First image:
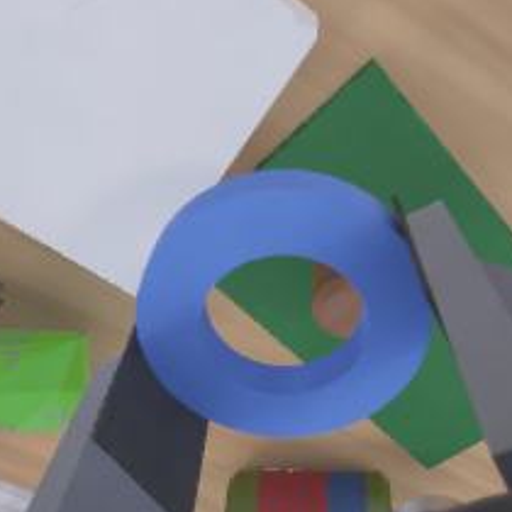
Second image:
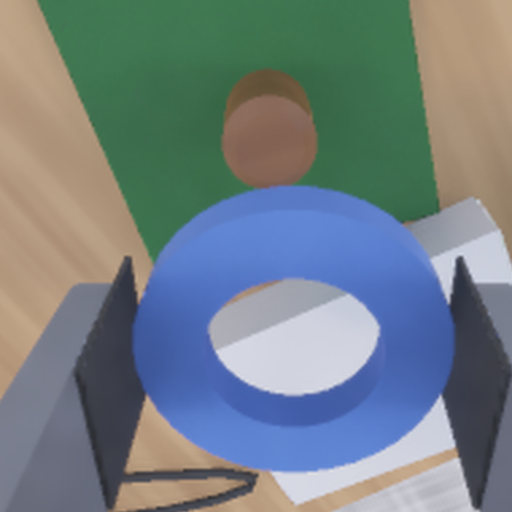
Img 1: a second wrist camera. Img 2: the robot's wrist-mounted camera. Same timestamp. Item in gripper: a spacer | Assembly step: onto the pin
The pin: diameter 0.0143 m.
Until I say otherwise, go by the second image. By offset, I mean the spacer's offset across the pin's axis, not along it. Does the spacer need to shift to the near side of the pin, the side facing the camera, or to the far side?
near
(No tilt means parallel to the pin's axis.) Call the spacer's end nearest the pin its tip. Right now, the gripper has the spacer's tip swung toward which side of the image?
Right
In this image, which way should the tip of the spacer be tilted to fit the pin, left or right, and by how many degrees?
Left, 3 degrees
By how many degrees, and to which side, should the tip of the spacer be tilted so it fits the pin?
3° to the left
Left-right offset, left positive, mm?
-1 mm
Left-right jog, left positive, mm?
1 mm
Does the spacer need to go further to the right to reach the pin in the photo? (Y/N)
N
